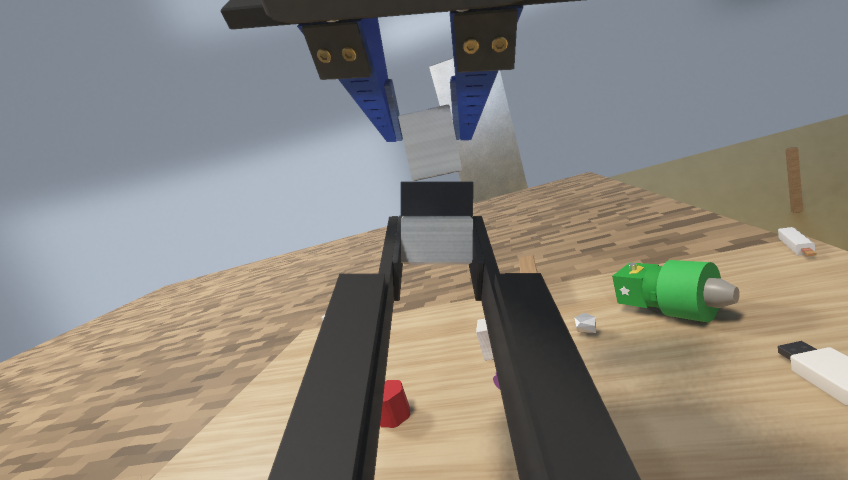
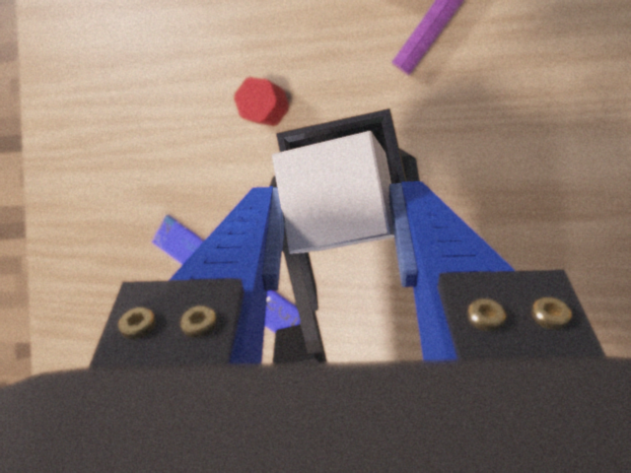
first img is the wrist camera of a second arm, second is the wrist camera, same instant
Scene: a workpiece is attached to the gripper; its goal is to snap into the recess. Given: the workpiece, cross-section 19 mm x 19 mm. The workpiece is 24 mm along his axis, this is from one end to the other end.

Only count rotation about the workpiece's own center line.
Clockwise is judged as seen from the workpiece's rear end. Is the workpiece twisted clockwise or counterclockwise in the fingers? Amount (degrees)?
8.8° counterclockwise

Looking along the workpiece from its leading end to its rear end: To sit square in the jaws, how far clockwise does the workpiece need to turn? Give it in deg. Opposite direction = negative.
-8.8

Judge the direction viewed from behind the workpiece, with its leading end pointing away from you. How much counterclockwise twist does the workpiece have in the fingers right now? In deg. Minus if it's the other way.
8.8
